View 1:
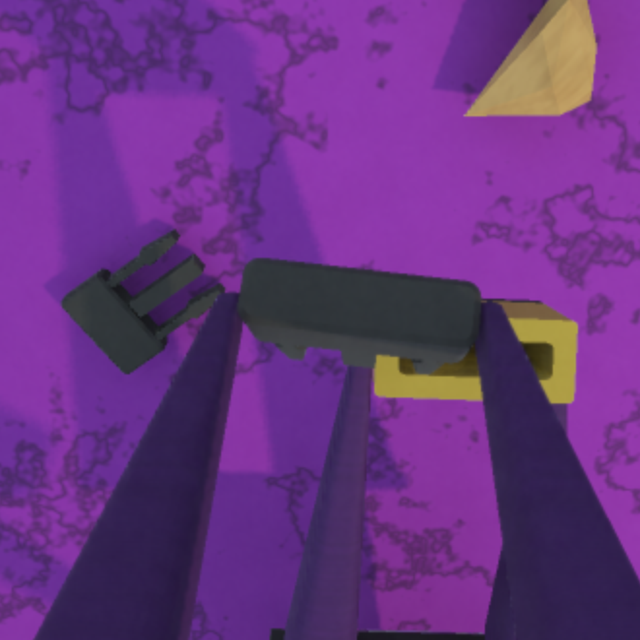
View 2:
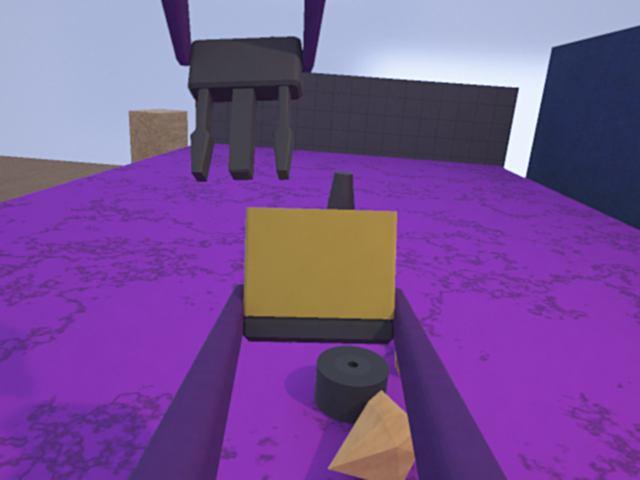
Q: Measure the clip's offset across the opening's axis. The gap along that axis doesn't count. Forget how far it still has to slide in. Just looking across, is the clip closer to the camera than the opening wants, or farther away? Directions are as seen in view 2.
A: farther away
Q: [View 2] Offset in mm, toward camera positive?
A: -4 mm
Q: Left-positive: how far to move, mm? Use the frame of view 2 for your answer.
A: -22 mm
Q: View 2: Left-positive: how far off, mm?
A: 22 mm
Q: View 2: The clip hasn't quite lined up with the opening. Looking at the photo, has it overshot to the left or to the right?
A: It has overshot to the left.
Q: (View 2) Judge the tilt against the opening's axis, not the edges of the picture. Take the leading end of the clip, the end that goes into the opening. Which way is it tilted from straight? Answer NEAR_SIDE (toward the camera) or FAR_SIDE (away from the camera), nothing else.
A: NEAR_SIDE
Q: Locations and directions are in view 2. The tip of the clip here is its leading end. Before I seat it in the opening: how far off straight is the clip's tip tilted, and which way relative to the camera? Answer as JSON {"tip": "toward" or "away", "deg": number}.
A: {"tip": "toward", "deg": 19}
